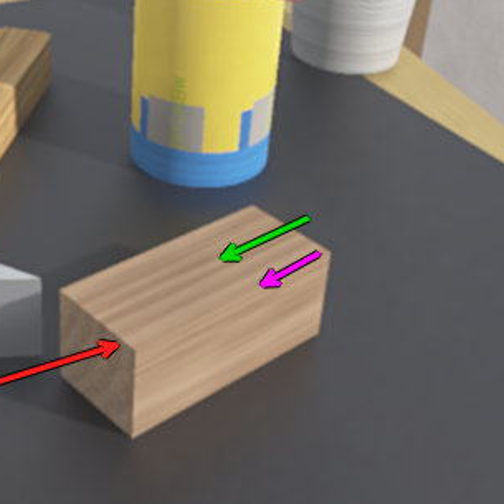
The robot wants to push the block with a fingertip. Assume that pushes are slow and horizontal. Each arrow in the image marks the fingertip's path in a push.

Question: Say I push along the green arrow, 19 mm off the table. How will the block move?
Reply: It slides, and turns counterclockwise by about 15° (seen from above).
